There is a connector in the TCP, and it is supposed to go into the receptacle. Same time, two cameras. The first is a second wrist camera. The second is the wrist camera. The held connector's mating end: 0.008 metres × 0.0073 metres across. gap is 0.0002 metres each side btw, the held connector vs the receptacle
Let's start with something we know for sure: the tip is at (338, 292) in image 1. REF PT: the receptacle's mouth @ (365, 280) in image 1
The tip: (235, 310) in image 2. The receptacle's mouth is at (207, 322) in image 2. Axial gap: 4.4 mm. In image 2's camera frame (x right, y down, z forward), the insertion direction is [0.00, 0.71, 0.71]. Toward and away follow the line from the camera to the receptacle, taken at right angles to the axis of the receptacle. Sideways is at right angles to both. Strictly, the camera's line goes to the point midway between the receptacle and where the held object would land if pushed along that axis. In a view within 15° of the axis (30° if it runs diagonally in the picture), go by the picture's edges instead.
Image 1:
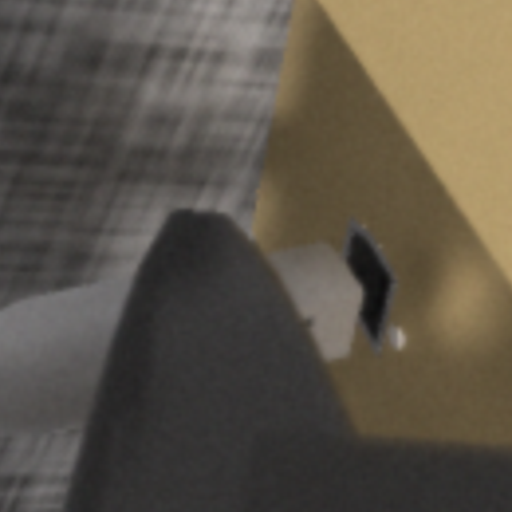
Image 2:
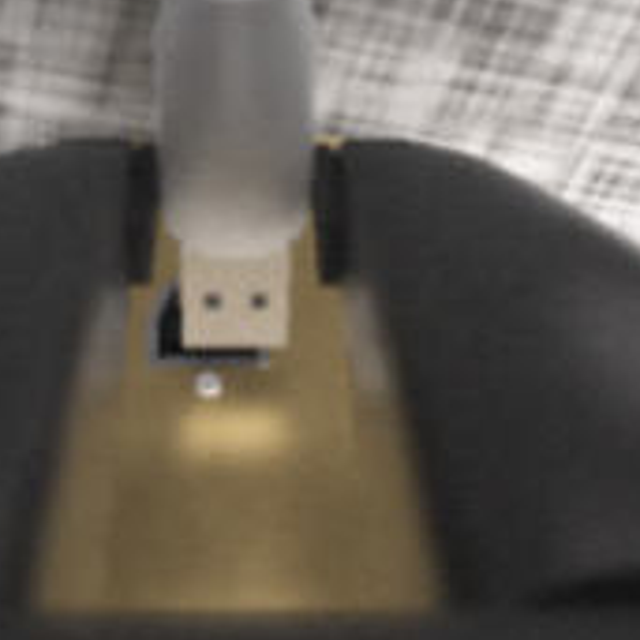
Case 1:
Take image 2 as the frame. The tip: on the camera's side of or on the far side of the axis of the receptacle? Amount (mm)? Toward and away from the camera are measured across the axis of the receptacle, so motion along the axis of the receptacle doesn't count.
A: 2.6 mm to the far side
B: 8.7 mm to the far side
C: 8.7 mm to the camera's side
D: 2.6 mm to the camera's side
D
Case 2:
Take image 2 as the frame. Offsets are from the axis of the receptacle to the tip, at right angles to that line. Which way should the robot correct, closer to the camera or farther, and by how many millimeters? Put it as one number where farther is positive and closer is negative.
+2.6 mm
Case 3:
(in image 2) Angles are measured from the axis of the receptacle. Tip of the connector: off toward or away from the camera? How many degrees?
Away, 2.9°
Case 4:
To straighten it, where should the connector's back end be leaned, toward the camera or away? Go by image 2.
It should be leaned away from the camera.
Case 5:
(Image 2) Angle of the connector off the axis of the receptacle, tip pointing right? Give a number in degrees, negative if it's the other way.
-0.1
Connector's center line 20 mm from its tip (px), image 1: (132, 342)
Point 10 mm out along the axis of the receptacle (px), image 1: (267, 300)
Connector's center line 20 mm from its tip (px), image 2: (235, 133)
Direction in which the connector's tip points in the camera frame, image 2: [0.00, 0.67, 0.74]
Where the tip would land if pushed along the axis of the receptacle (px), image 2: (235, 346)
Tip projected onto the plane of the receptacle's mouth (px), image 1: (382, 284)
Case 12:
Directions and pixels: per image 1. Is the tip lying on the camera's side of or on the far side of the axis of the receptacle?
Camera's side
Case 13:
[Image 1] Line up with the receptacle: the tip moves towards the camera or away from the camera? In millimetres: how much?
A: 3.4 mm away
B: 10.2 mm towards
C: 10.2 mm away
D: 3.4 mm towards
A
